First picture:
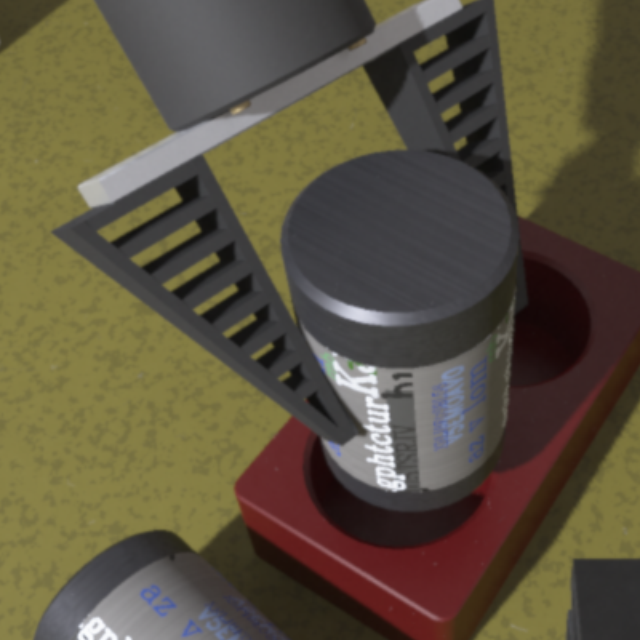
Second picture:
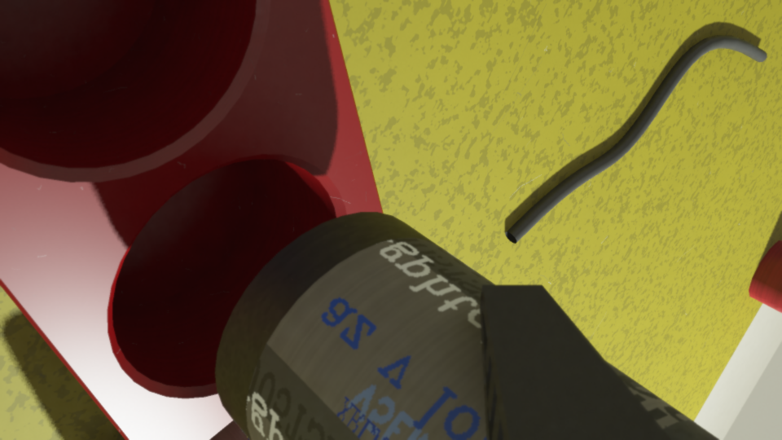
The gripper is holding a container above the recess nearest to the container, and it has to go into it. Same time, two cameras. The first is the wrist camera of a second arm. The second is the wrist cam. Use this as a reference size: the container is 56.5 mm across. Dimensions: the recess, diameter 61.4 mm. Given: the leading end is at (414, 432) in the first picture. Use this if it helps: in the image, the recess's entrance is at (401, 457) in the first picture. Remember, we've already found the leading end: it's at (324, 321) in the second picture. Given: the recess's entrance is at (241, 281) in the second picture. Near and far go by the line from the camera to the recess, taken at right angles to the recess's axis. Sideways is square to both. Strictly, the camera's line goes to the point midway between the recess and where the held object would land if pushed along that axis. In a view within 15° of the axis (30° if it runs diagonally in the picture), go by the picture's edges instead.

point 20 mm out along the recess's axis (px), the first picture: (400, 426)
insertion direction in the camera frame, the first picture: [-0.03, 0.60, 0.80]
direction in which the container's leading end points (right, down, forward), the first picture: [-0.01, 0.60, 0.80]
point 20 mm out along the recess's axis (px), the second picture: (289, 325)
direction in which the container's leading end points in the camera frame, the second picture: [-0.64, -0.45, 0.62]
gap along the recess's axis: 24.3 mm
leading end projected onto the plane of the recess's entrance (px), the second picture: (264, 270)
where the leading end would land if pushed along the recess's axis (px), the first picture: (415, 470)
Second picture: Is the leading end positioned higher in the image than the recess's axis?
yes
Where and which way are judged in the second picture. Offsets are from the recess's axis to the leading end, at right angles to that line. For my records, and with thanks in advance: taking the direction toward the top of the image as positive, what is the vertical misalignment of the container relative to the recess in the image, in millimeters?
+5.6 mm
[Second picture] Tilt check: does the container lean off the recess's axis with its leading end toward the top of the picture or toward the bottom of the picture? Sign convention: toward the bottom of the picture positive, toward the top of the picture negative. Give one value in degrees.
-1.6
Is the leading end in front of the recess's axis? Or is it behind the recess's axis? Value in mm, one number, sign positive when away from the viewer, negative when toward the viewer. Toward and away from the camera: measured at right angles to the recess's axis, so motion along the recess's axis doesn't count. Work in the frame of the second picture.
3.2
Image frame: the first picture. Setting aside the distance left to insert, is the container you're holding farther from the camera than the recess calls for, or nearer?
Nearer
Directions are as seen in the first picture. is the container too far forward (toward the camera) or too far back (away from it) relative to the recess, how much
too far forward, 4.8 mm
